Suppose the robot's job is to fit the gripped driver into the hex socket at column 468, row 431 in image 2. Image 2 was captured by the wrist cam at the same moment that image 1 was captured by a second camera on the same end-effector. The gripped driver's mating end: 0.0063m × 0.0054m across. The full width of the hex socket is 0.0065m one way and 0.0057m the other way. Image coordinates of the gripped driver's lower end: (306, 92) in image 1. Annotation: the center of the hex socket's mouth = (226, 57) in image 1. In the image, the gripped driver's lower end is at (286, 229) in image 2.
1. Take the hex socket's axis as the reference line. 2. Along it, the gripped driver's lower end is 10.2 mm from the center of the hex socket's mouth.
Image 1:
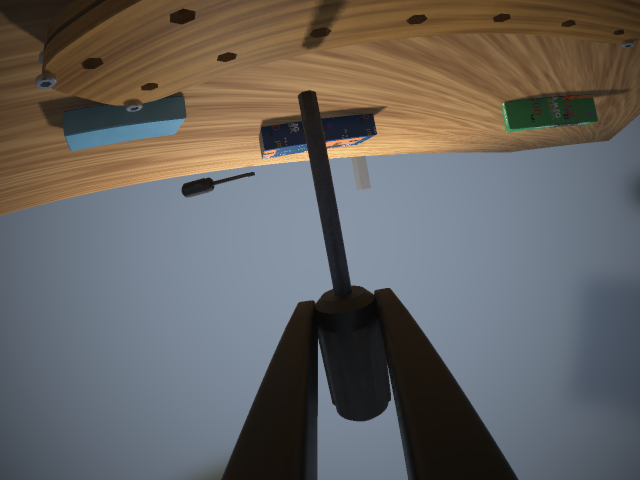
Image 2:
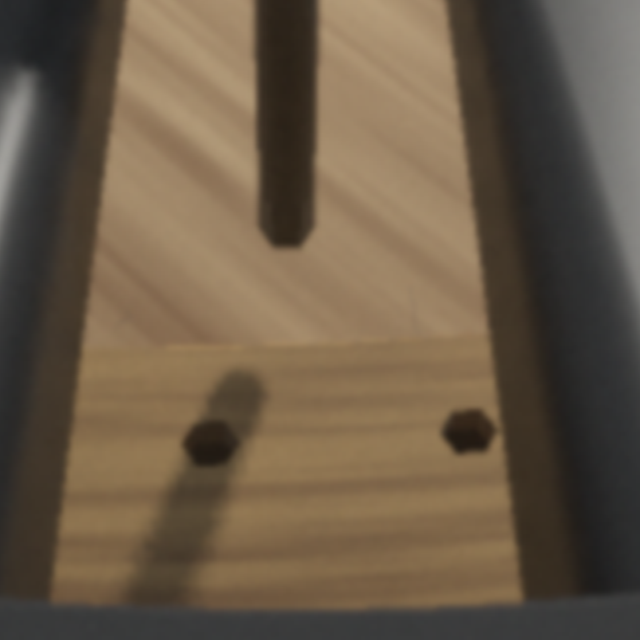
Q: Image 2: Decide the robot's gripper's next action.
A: Twist the gripped driver 2° counterclockwise, as seen from its rear end. Move the gripped driver 22 mm right and 19 mm closer to the camera. Then guide it straight in.
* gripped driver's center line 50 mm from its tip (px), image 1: (333, 237)
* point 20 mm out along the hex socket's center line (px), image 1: (235, 119)
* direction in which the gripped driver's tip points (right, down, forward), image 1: [-0.18, -0.97, -0.14]
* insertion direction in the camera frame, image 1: [-0.18, -0.97, -0.14]
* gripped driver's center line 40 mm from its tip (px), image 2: (286, 18)
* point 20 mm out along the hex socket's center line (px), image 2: (484, 352)
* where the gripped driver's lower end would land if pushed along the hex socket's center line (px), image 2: (286, 273)
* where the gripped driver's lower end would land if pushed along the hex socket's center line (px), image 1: (301, 66)
